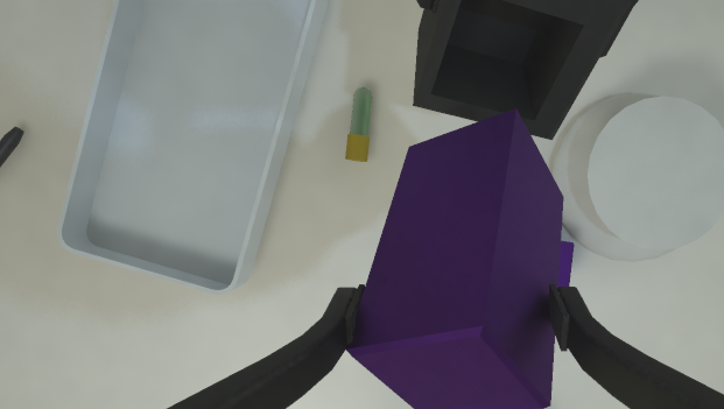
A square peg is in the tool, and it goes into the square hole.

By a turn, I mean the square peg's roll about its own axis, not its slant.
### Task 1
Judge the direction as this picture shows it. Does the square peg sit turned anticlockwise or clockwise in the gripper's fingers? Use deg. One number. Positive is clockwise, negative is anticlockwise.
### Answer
-29.0
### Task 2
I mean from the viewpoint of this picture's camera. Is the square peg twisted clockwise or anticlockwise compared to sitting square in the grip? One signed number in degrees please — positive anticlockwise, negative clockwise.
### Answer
29.0
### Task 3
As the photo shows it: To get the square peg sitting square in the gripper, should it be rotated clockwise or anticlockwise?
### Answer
clockwise
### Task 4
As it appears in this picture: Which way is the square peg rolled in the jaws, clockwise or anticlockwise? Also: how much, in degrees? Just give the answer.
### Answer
29.0° anticlockwise
